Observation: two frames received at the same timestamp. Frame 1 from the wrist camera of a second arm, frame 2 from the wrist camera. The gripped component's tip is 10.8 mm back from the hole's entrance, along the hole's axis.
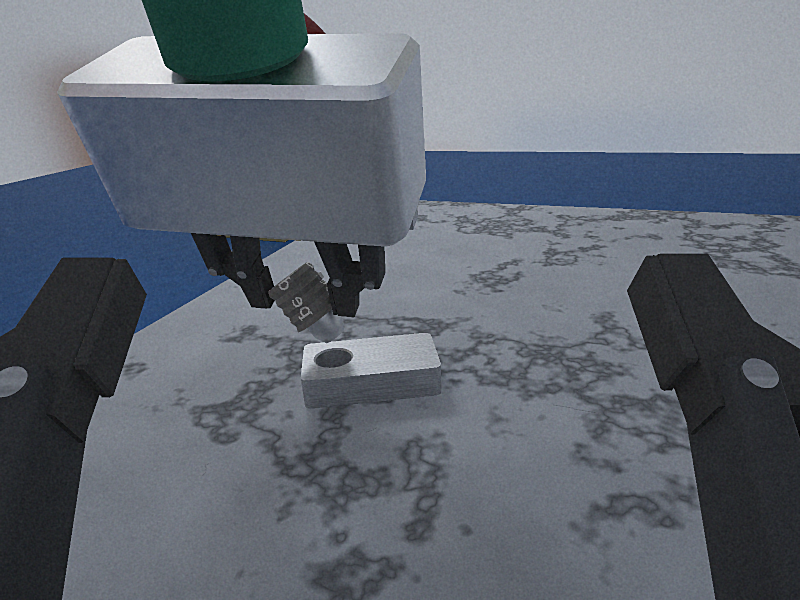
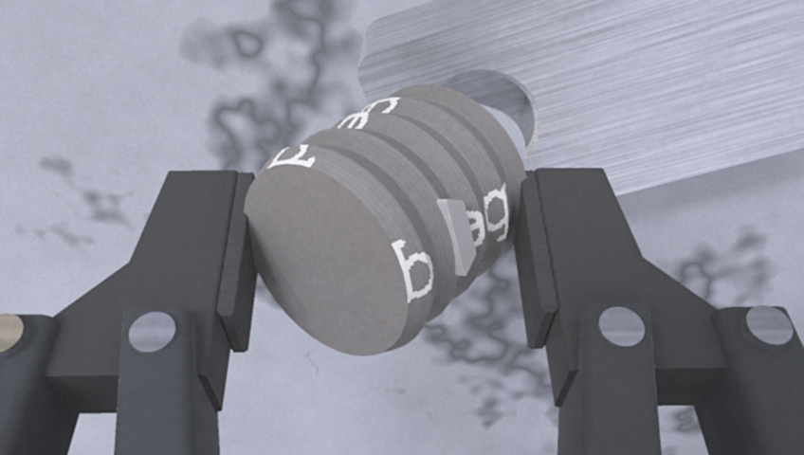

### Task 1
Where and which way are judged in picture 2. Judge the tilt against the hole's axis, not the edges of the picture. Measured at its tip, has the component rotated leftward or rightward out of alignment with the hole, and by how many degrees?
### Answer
Rightward, 34°

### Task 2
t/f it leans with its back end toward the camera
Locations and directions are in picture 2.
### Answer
true

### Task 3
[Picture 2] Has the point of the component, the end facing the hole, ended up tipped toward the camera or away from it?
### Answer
Away from it

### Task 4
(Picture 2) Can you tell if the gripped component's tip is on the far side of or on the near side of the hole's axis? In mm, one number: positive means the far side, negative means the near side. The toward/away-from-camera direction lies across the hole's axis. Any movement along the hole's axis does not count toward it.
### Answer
-2.5

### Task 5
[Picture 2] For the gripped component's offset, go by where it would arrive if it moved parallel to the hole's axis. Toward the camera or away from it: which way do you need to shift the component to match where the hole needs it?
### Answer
Away

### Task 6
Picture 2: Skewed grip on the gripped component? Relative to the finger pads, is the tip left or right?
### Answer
right
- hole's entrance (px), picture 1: (333, 357)
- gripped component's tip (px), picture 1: (335, 336)
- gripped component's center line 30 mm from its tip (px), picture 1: (297, 289)
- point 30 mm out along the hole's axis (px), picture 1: (327, 303)
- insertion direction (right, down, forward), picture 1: [0.05, 0.91, 0.41]
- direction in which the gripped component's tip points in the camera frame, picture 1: [0.59, 0.79, 0.18]
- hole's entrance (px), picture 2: (478, 128)
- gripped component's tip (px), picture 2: (491, 144)
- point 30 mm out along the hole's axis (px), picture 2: (492, 234)
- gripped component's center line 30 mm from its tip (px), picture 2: (364, 233)
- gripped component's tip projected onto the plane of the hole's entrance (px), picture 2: (486, 112)
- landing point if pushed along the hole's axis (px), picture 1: (337, 354)
